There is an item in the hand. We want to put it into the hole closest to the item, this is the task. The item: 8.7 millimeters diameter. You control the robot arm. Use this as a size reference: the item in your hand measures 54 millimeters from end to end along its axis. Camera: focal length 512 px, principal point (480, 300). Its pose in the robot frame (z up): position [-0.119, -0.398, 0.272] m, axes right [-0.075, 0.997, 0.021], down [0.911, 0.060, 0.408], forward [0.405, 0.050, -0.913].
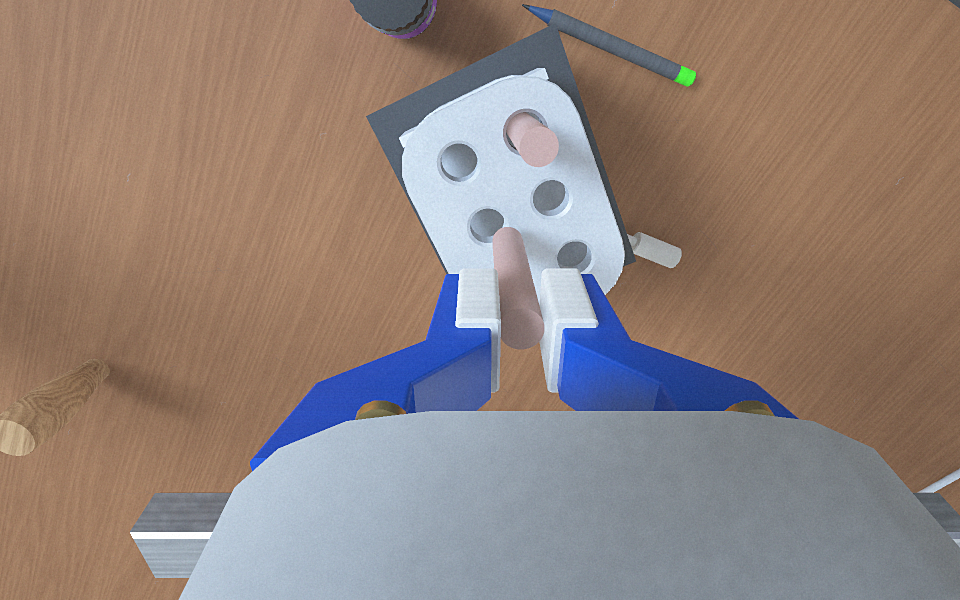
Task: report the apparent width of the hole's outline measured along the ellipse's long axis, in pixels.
36 px
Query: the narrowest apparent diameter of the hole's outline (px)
34 px
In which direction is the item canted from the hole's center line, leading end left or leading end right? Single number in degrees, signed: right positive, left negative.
1.2
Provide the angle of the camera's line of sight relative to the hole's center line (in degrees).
16.1 degrees
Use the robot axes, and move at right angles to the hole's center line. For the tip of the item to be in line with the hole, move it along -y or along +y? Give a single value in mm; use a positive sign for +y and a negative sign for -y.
-5.6
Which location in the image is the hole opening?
(487, 226)
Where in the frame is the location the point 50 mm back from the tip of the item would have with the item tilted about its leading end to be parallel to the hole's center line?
(525, 319)
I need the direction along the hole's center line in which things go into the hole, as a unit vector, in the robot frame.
[0.00, 0.00, -1.00]
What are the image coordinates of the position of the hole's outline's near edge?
(484, 209)
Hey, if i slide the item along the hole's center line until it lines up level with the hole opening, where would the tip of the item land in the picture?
(505, 234)
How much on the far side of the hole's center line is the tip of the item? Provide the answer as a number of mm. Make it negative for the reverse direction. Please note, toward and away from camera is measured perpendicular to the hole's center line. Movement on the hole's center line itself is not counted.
3.4
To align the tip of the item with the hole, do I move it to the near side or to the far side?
Near side
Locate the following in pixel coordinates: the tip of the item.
(507, 241)
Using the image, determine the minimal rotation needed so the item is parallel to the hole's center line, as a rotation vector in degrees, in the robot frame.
[-1, 0, 0]
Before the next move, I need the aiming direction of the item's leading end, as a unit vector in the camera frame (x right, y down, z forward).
[0.00, -0.41, 0.91]
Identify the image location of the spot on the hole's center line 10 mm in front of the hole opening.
(489, 237)
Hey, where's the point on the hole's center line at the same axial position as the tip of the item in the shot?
(488, 233)
